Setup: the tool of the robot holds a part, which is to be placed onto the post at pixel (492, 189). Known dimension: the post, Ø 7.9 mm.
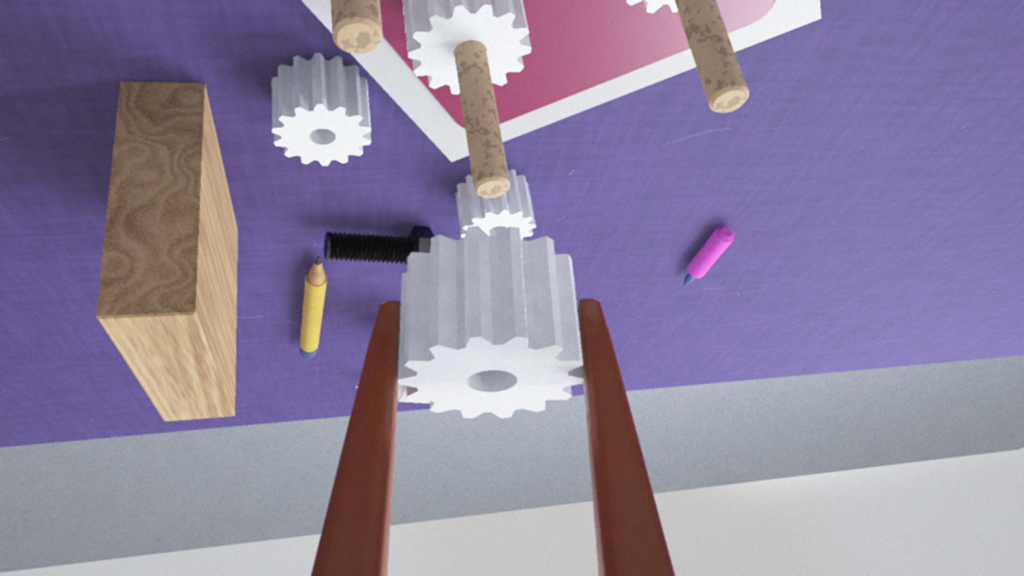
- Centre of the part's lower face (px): (488, 277)
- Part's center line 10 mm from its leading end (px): (490, 327)
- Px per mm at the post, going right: 4.6
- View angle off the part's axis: 56°
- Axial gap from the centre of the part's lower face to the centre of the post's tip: 32 mm
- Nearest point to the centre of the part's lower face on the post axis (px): (514, 323)
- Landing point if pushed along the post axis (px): (466, 129)
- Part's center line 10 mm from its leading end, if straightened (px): (496, 330)
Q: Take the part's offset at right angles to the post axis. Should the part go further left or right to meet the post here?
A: right
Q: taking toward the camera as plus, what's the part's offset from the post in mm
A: +22 mm
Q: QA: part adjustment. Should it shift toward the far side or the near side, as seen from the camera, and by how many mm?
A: Far side, 22 mm
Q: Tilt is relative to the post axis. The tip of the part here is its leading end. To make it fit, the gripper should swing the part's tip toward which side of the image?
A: Left
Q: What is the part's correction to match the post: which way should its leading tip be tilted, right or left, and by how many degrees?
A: Left, 5 degrees
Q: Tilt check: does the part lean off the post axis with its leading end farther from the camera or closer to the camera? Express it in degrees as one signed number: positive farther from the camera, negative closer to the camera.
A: 7
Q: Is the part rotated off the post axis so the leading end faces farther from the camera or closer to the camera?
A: Farther
